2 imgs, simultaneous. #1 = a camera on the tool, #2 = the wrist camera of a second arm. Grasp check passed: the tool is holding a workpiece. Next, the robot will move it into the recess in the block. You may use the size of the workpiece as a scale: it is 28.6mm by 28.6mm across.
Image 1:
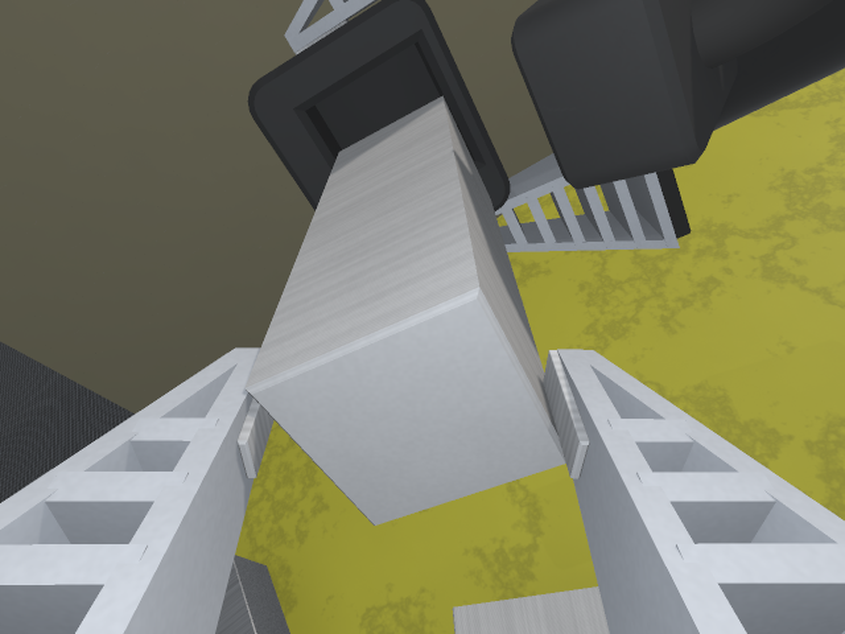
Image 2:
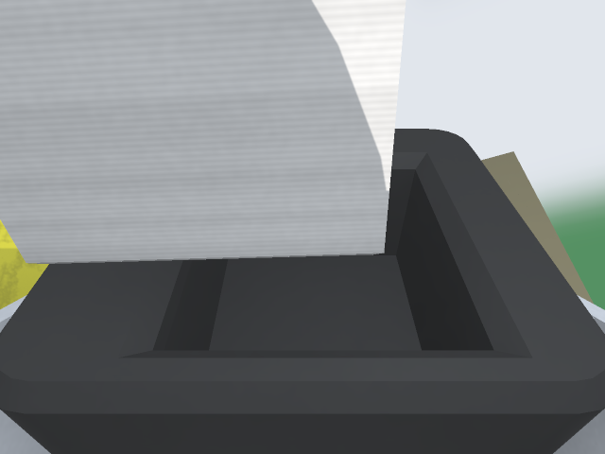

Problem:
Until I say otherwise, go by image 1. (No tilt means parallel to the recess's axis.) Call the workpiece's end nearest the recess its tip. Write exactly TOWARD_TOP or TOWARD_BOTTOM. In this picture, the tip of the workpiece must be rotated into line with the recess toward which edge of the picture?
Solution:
TOWARD_BOTTOM
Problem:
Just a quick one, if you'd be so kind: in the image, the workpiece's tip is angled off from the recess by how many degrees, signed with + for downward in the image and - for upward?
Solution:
-6°
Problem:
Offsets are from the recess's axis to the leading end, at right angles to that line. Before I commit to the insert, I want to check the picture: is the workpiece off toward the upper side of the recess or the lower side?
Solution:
It's off toward the lower side in the picture.
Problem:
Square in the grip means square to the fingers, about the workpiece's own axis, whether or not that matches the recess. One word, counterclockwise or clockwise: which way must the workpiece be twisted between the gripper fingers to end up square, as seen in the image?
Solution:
clockwise
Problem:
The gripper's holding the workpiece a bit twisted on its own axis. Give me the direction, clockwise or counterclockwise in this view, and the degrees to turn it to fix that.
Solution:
Clockwise, 28°
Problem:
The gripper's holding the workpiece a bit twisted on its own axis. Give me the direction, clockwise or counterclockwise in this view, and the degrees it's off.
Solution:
Counterclockwise, 28°
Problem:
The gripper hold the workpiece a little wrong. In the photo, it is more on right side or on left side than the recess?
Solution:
Right side
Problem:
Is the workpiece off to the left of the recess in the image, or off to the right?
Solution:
It's off to the right.
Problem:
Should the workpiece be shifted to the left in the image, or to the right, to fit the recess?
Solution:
It should be shifted to the left.
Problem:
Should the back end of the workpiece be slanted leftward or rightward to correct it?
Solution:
It should be slanted rightward.
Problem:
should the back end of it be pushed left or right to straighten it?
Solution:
right
